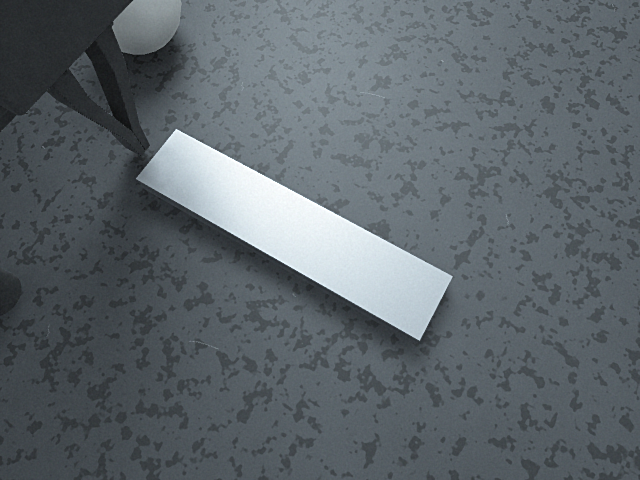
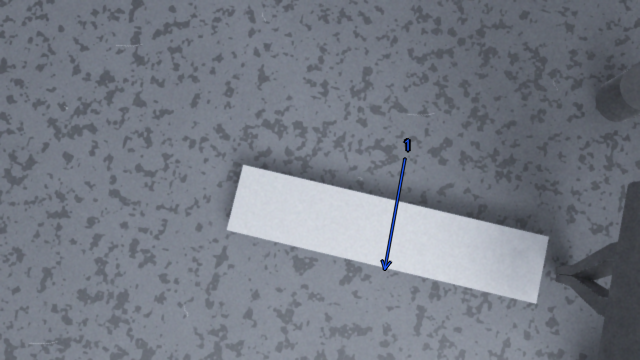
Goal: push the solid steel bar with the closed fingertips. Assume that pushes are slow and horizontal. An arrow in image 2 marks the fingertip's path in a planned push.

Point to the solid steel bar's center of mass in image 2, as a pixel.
(386, 233)
